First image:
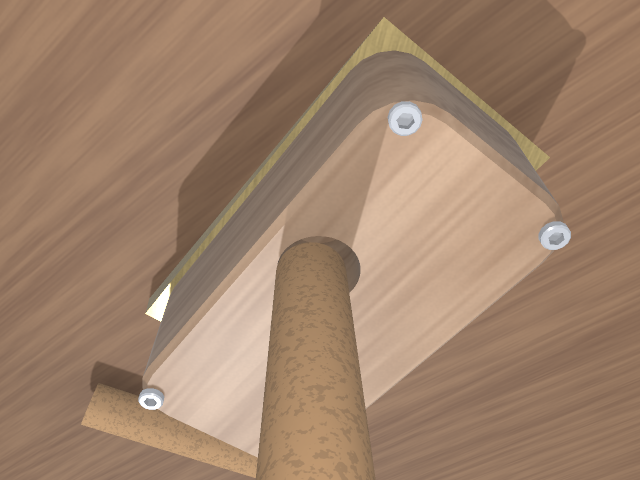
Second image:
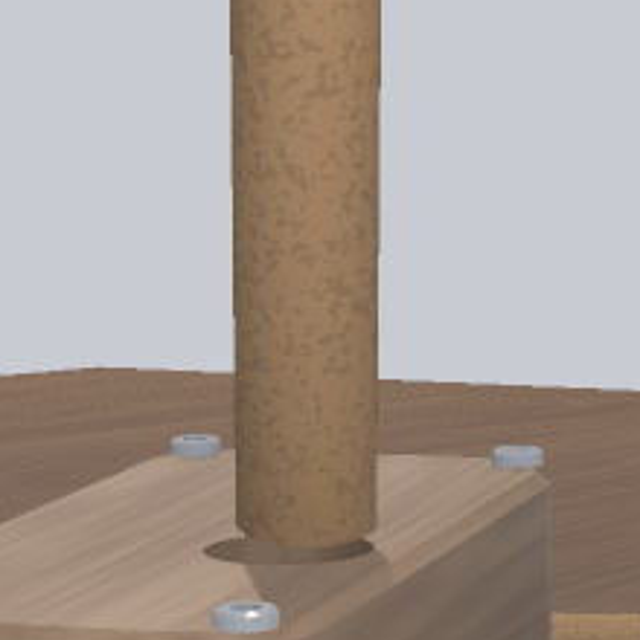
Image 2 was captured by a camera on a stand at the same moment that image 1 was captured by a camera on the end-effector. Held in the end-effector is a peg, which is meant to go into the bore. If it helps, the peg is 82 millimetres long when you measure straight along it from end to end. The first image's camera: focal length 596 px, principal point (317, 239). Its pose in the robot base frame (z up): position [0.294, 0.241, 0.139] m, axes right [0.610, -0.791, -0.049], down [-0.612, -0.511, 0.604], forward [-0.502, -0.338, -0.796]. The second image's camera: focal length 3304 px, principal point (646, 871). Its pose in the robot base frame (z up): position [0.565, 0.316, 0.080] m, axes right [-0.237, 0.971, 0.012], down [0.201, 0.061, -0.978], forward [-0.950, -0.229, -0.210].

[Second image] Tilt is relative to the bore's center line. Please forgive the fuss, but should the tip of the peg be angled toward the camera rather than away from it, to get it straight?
Yes
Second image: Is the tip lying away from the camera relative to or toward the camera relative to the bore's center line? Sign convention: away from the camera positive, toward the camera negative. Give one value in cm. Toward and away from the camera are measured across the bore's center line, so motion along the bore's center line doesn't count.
-0.08
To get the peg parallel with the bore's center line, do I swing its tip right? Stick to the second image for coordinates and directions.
Yes
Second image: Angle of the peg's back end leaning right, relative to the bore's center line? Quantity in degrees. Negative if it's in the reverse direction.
1.9
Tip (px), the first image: (311, 274)
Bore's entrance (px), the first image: (318, 271)
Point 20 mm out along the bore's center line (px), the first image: (318, 332)
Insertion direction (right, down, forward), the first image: [0.00, -0.55, 0.83]
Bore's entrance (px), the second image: (289, 548)
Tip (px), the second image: (306, 522)
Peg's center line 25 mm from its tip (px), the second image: (306, 300)
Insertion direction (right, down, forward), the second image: [0.01, 0.96, 0.29]
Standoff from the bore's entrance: 0.30 cm
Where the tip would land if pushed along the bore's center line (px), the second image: (307, 549)
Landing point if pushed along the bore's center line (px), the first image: (311, 266)
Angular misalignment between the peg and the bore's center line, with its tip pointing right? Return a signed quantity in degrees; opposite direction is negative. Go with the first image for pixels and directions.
-1.1
